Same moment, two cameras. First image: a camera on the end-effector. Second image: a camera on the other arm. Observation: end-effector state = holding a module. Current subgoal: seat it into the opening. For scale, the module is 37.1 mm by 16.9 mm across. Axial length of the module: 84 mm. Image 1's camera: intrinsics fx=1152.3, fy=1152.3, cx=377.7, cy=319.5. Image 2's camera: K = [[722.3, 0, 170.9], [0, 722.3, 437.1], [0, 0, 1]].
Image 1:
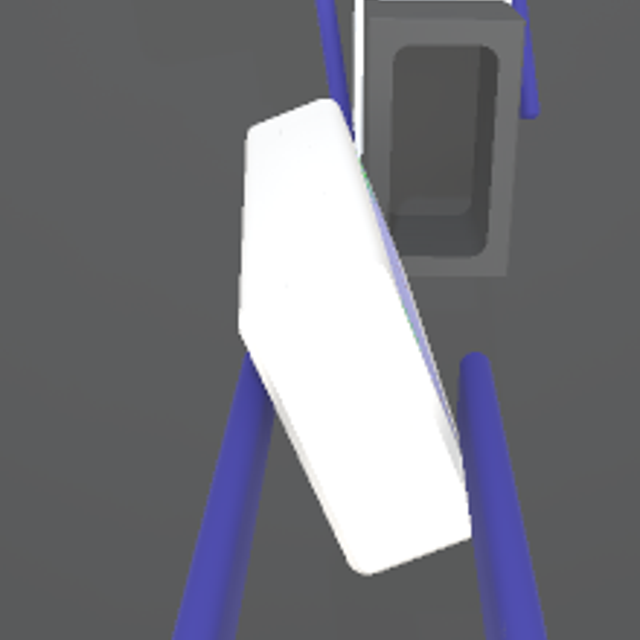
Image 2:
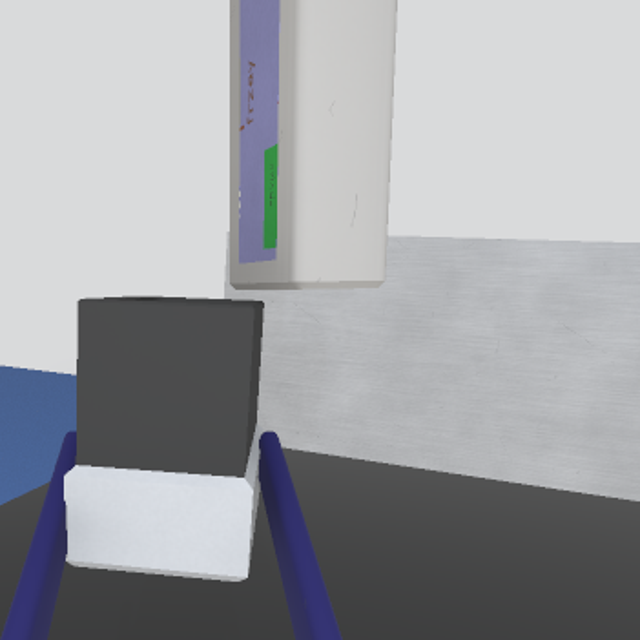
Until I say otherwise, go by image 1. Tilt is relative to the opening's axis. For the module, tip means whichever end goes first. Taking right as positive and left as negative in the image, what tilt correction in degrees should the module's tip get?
3°
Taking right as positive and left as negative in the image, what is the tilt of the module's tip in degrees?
-3°
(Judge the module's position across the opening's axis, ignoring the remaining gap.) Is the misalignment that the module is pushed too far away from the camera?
Yes
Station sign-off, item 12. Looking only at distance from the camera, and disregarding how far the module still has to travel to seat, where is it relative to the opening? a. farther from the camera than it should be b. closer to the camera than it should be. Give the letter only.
a
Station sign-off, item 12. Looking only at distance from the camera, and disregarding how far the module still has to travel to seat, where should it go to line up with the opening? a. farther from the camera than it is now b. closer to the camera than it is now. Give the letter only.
b
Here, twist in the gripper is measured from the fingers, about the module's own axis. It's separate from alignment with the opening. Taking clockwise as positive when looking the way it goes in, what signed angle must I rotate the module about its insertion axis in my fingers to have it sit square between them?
22°
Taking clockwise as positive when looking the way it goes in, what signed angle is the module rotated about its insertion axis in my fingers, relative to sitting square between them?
-22°
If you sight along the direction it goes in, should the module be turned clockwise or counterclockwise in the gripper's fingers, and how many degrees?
Clockwise, 22 degrees
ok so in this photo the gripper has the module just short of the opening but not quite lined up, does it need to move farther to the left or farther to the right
farther to the right
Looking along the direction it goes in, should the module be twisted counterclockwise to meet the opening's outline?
No.
